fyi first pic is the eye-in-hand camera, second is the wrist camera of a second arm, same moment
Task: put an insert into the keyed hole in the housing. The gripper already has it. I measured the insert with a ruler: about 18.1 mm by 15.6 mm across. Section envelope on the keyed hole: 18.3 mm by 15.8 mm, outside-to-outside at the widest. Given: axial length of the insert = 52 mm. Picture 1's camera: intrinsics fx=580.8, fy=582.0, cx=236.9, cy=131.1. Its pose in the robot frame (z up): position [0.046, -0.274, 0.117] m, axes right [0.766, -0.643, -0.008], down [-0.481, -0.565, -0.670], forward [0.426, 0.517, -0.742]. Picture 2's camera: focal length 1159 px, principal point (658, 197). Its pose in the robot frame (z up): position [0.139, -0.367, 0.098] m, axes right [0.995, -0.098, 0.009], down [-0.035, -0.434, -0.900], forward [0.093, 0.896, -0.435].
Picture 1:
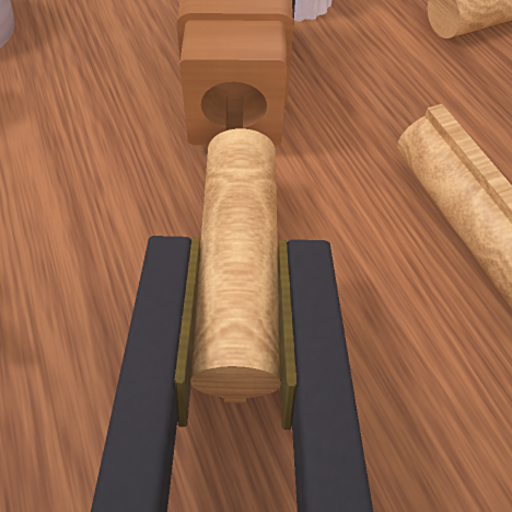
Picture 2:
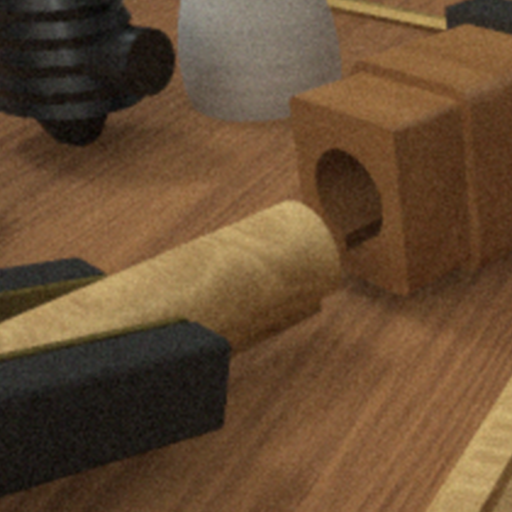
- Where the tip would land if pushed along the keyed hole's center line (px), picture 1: (242, 118)
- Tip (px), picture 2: (306, 248)
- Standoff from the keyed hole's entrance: 10.5 mm
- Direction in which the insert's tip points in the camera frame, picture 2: [0.58, -0.35, 0.73]
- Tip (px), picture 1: (241, 151)
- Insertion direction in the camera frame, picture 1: [0.02, -0.74, 0.67]
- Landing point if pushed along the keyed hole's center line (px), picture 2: (359, 223)
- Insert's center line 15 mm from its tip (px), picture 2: (220, 289)
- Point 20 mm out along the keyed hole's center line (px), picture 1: (231, 172)

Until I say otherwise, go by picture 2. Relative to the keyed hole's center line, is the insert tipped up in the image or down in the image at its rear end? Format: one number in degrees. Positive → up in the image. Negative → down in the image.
0

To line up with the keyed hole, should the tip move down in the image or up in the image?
Up

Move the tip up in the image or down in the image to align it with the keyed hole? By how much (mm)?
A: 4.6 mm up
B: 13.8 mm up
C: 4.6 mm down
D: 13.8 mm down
A

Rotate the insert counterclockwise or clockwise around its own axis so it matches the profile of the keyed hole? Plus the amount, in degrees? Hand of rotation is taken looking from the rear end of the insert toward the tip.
1° counterclockwise
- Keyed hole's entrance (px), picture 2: (348, 196)
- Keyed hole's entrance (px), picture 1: (233, 106)
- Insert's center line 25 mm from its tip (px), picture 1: (239, 246)
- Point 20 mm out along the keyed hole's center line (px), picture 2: (240, 244)
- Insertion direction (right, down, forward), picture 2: [0.58, -0.35, 0.73]

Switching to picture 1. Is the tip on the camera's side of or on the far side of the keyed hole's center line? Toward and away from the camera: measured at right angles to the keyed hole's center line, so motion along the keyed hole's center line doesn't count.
Far side

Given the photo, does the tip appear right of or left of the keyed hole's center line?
Right
